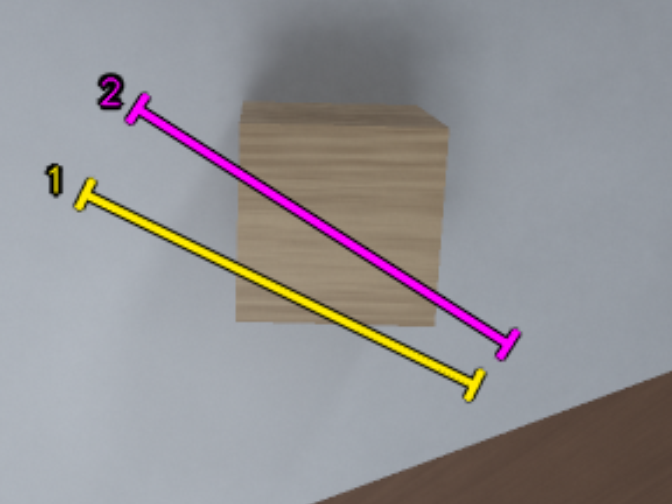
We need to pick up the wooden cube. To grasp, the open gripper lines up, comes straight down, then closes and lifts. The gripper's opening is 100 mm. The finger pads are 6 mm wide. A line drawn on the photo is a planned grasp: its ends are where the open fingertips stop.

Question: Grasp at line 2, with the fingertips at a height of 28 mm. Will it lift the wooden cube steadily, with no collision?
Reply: Yes.
